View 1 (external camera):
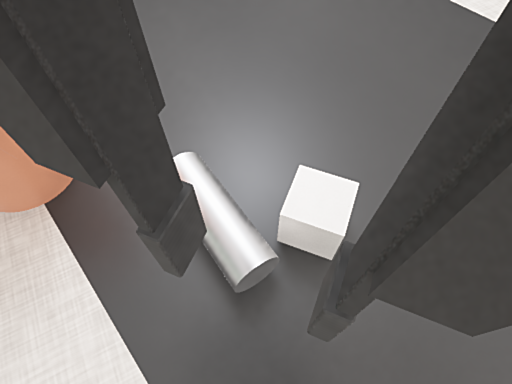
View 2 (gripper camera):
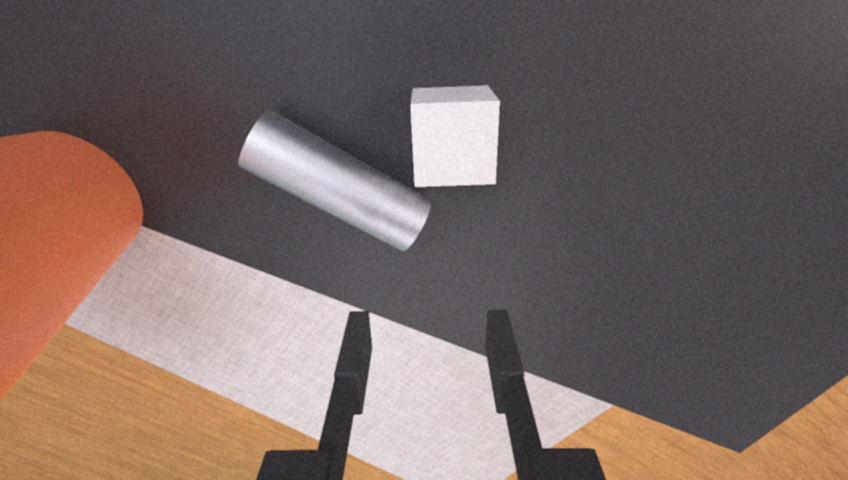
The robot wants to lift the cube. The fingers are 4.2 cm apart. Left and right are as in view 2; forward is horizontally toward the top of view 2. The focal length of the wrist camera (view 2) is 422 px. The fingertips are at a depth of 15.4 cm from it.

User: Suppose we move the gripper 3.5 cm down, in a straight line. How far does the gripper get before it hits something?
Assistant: All the way

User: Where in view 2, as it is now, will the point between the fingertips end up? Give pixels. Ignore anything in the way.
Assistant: [427, 275]

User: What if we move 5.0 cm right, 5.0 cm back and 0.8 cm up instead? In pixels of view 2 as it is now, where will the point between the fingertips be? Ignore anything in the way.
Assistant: [551, 438]

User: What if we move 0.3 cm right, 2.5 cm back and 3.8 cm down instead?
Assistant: [433, 316]
